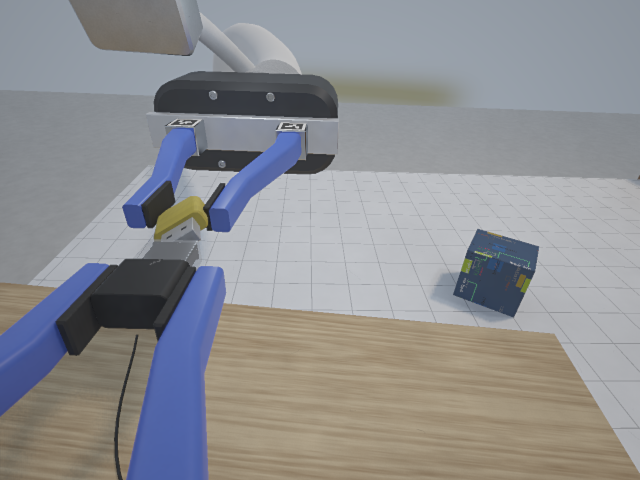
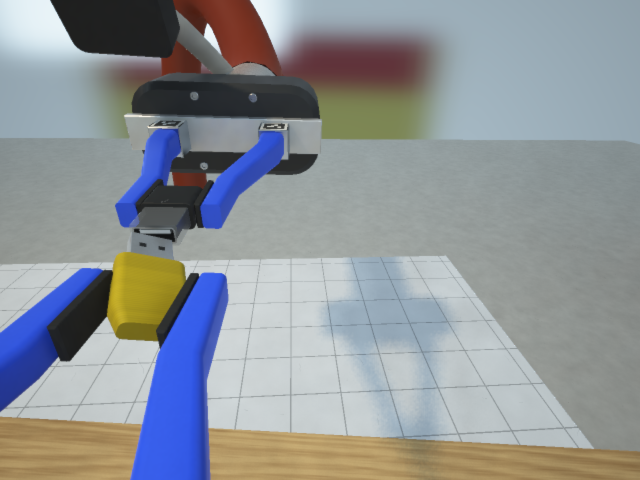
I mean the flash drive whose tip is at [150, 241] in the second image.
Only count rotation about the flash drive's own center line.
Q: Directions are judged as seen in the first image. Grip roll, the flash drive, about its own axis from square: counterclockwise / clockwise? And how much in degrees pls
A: 29 degrees counterclockwise
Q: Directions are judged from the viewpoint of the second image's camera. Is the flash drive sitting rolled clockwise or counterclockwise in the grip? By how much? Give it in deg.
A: 29 degrees clockwise
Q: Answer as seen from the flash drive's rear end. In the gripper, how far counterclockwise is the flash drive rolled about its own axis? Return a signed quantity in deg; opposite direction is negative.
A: -29
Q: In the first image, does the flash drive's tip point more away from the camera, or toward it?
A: Toward
